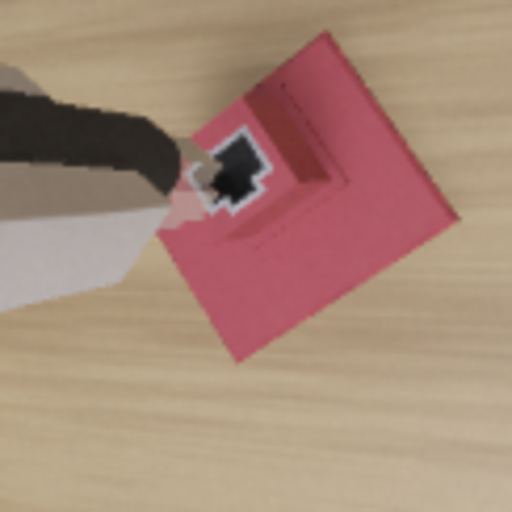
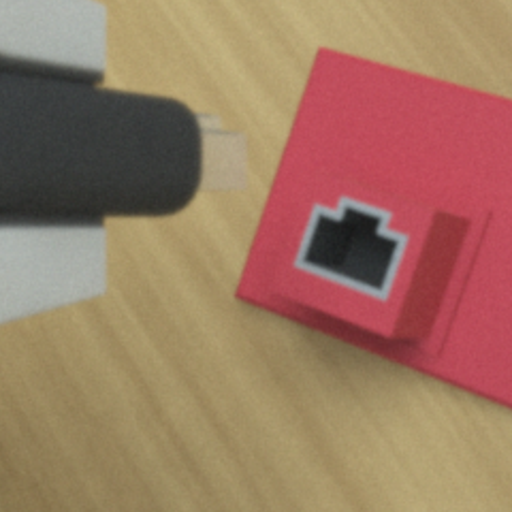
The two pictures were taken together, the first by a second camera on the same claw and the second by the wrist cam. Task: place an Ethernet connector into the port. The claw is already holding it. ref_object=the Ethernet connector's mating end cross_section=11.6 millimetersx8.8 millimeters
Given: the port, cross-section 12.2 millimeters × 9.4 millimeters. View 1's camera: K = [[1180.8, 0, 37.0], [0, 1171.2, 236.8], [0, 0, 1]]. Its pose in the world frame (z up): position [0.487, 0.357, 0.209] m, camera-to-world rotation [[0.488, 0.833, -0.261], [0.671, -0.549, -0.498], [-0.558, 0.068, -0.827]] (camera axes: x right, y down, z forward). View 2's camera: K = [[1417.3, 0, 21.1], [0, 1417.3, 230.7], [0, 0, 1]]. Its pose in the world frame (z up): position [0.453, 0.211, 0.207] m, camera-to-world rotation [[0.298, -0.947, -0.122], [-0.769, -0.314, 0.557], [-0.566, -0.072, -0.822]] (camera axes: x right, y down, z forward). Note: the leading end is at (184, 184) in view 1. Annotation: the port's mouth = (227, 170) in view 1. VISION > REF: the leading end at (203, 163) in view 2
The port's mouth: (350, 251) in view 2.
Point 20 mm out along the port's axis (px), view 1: (174, 173)
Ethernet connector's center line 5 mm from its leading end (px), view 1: (166, 182)
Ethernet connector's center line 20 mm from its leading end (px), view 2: (113, 156)
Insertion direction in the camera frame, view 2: [0.57, 0.07, 0.82]
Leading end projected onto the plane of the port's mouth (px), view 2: (319, 191)
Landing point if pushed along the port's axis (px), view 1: (279, 177)
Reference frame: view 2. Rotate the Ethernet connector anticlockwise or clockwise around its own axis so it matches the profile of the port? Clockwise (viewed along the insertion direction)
Clockwise
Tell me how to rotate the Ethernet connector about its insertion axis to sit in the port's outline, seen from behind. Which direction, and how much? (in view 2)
Clockwise, 19 degrees
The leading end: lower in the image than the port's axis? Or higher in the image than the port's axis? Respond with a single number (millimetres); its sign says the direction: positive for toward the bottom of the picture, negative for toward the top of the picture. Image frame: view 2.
-7.3
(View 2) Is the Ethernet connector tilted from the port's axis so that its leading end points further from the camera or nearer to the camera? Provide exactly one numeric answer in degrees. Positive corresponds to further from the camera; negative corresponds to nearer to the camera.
-1
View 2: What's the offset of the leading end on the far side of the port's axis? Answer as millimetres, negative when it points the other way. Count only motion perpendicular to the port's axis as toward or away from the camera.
6.2
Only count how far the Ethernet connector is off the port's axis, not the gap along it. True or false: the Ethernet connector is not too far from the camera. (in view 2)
False
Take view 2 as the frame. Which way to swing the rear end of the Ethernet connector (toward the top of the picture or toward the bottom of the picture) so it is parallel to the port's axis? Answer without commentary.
Up
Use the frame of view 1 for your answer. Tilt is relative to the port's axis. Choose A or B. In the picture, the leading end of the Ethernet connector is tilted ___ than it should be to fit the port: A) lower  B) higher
A
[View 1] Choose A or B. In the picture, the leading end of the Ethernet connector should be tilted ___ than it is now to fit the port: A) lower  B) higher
B
